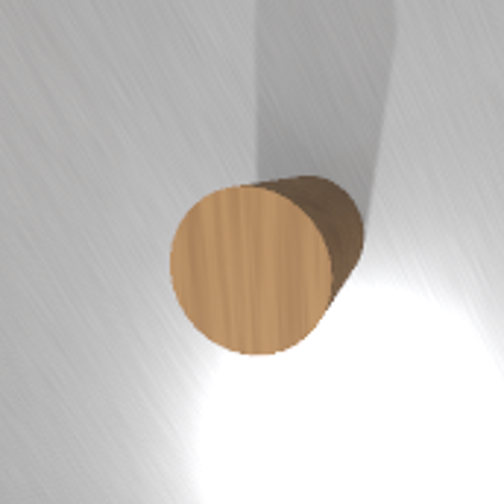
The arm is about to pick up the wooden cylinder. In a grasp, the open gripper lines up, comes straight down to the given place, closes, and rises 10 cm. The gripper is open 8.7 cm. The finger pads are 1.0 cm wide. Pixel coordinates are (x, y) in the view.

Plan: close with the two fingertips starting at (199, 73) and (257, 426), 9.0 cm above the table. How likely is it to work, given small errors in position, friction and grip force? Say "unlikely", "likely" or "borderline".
borderline
